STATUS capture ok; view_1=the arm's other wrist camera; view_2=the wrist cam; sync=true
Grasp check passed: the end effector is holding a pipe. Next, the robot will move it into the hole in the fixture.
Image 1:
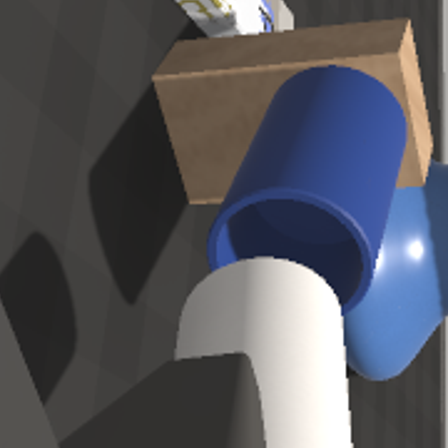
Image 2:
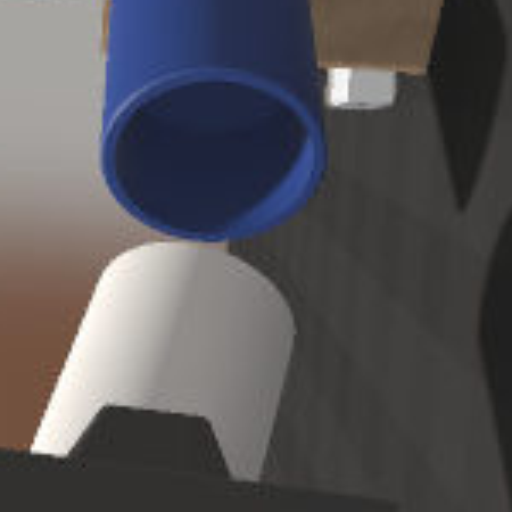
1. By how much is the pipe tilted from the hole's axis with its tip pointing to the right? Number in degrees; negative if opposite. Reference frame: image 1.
-11
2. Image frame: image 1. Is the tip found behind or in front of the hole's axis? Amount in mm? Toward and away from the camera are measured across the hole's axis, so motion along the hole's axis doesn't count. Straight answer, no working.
in front, 5.1 mm
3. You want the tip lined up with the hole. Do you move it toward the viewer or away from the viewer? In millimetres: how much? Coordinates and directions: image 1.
away, 5.1 mm
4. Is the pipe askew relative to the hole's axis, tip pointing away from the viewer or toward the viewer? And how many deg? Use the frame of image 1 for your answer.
away, 8 degrees
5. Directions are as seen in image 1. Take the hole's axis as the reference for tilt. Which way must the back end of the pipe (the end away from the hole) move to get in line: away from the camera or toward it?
Away from the camera
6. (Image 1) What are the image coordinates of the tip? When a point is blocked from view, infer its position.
[261, 326]
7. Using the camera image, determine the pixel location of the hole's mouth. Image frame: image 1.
[289, 260]
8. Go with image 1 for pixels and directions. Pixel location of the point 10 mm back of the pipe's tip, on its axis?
[260, 374]
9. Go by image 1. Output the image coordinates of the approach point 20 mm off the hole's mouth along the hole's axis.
[257, 350]
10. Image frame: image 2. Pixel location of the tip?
[193, 317]
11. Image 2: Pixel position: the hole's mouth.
[213, 160]
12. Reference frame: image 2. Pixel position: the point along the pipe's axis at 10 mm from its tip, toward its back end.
[171, 386]
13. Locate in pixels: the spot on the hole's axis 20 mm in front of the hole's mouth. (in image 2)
[216, 282]
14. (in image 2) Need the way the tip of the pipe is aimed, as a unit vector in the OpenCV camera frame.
[0.29, -0.64, 0.71]
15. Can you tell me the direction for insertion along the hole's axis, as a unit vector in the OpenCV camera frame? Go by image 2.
[0.06, -0.65, 0.76]
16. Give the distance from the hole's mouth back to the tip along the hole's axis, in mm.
20.8 mm
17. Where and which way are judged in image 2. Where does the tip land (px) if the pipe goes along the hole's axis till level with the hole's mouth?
[192, 190]
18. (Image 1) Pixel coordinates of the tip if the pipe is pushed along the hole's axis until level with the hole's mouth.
[295, 234]
